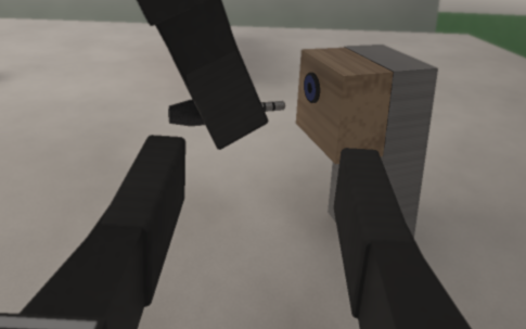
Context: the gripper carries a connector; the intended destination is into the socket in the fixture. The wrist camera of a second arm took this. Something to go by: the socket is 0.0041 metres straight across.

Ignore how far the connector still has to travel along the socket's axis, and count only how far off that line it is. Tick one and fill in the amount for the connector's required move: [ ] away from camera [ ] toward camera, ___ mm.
Toward camera, 5 mm
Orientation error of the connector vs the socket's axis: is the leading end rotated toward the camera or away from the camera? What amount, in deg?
Toward, 1 degree
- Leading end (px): (284, 105)
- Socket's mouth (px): (309, 87)
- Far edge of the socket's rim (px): (307, 88)
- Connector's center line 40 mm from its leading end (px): (173, 114)
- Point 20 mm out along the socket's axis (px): (258, 92)
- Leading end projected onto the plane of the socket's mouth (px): (304, 103)
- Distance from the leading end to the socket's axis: 8 mm
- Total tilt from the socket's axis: 2 degrees
